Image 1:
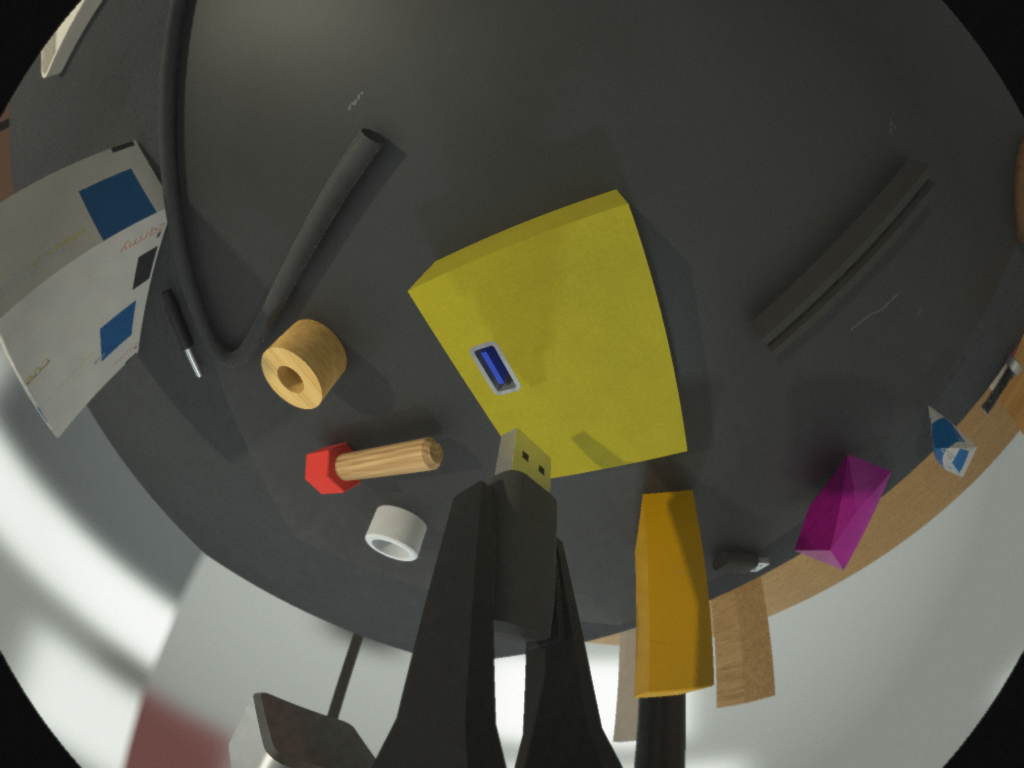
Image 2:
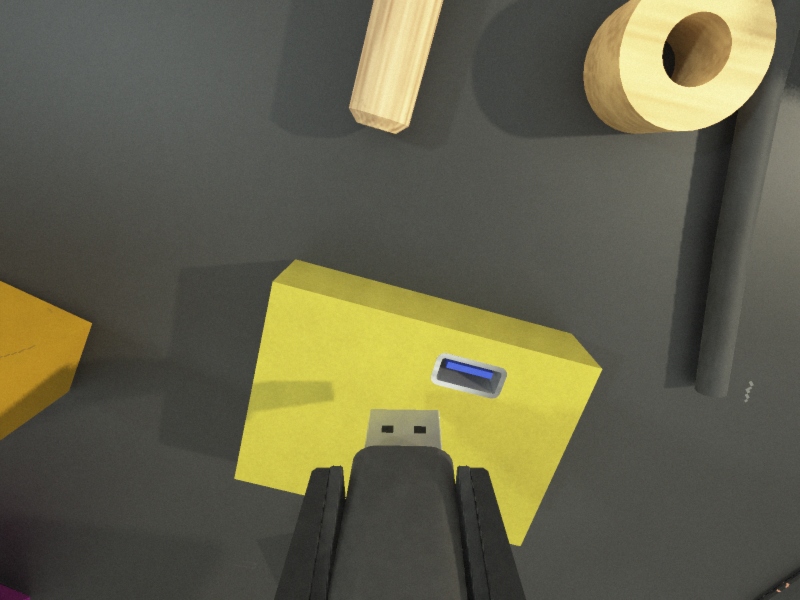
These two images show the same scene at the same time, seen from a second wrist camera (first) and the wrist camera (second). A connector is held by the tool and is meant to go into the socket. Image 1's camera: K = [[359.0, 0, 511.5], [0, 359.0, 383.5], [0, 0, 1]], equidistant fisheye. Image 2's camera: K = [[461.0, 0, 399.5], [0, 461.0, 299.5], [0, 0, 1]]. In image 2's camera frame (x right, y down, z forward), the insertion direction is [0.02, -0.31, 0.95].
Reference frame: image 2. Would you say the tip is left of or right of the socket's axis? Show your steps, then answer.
Tip at (404, 419), socket at (468, 376)
Gap along the axis ≈ 14.3 mm
Pushed straight in, it lands at (405, 380)
Its miss has a component of 63.6 px left
Scale that way ≈ 4.91 px/mm
Offset = 63.6 / 4.91 = 13.0 mm
Answer: left
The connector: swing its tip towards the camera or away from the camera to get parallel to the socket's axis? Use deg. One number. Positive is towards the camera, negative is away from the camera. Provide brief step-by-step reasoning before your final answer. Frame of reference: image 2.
Tip at (404, 419)
30 mm back along its center line: (398, 579)
If it were straight, that would be at (401, 567)
The difference has a component of 11.9 px away from the camera
At about 6.74 px/mm, that's 11.9 / 6.74 = 1.8 mm
Its tail end leans asin(1.8 / 30) = 3° that way, so its tip points towards the camera
Answer: -3
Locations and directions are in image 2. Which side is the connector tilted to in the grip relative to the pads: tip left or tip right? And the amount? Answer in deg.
right, 2°
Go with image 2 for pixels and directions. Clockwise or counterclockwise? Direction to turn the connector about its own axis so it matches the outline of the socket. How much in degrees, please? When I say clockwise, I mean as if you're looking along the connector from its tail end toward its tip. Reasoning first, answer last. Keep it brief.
Across its tip, its midline runs from (370, 418) to (438, 420)
Matched to the socket, that would run from (371, 411) to (437, 427)
So it's rolled about 15° counterclockwise
Answer: clockwise, 15°
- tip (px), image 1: (526, 446)
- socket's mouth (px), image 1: (495, 369)
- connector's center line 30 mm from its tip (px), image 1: (514, 578)
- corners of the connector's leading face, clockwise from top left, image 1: (500, 435), (517, 426), (551, 457), (535, 465)
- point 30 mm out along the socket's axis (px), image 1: (463, 474)
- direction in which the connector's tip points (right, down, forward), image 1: [0.10, -0.61, 0.79]
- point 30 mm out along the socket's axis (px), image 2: (494, 476)
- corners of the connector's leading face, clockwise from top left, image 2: (370, 408), (439, 409), (438, 430), (370, 429)
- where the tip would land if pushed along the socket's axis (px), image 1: (533, 402)
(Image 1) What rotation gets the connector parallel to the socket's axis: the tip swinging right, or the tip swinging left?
right
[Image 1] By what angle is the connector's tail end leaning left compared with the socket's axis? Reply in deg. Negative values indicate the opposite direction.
-3
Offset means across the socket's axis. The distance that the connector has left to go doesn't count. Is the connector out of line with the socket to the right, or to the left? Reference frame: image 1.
right
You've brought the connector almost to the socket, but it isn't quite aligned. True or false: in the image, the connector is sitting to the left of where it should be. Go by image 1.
False
